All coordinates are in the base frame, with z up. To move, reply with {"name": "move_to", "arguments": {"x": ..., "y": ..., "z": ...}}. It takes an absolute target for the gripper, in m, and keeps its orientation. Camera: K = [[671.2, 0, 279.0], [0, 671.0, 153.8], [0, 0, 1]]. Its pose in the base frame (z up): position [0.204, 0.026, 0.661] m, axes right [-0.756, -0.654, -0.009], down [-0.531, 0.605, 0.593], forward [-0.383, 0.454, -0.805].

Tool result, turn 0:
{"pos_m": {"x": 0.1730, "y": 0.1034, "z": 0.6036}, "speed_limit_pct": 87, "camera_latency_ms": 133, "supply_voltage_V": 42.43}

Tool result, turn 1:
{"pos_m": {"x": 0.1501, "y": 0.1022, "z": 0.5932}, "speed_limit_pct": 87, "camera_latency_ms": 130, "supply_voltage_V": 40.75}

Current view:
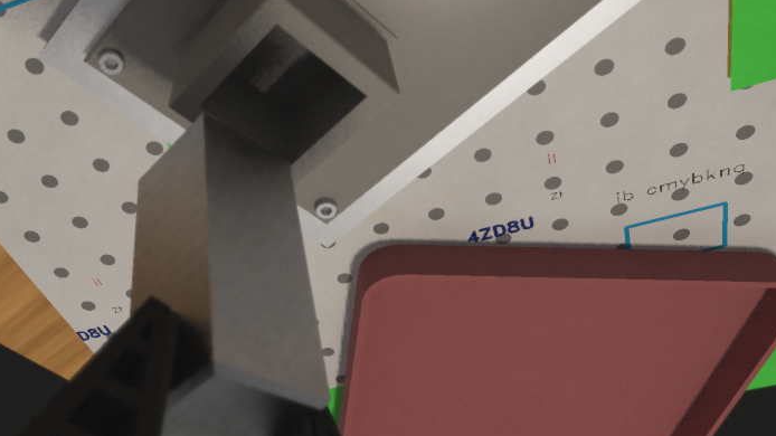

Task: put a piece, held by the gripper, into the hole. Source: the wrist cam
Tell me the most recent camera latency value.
130 ms
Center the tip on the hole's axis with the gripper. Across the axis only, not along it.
{"name": "move_to", "arguments": {"x": 0.1456, "y": 0.0851, "z": 0.5932}}
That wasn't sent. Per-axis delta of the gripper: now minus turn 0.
{"x": -0.0229, "y": -0.0012, "z": -0.0104}
